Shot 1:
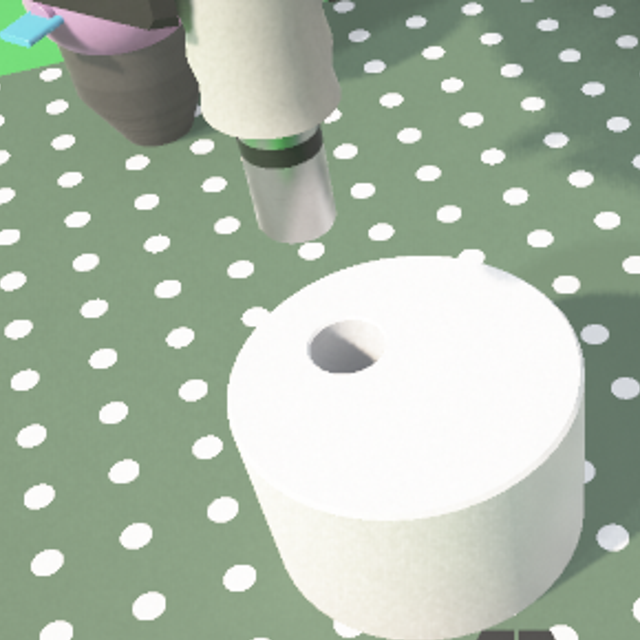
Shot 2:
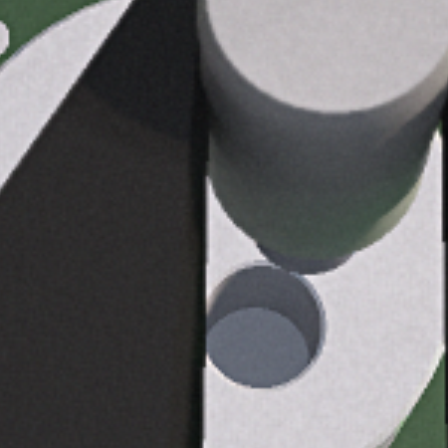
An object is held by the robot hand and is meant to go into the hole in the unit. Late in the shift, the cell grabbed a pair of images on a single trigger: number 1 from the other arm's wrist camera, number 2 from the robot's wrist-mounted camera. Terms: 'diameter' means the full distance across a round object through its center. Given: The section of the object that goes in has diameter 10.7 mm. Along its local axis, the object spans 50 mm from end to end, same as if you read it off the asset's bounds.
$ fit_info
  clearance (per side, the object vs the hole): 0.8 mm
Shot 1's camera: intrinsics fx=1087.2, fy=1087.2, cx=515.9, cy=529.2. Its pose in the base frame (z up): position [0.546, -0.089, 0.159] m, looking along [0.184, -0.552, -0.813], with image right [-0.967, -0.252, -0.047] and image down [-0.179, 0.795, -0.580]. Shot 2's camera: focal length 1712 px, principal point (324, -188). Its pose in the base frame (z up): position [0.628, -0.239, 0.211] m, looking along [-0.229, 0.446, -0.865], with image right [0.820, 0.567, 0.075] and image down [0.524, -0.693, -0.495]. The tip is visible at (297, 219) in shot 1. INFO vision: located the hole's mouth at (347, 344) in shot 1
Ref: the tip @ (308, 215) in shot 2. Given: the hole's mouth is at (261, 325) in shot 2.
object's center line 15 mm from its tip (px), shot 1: (276, 121)
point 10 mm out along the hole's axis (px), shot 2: (266, 300)
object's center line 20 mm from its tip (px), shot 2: (316, 142)
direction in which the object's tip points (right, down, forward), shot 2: [-0.04, 0.49, 0.87]
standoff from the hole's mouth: 28 mm
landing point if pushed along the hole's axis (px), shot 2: (289, 294)
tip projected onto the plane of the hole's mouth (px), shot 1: (334, 362)
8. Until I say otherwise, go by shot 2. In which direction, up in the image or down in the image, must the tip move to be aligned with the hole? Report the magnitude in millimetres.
3 mm down
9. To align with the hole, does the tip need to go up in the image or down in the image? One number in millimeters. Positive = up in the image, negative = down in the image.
-3
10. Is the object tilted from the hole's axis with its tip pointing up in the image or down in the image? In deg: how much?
0.5° up
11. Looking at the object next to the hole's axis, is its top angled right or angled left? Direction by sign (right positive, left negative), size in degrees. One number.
-2.0
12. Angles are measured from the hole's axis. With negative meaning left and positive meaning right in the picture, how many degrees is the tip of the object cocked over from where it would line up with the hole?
2.0°
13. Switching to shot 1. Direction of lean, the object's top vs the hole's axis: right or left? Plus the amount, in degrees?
1.9° right
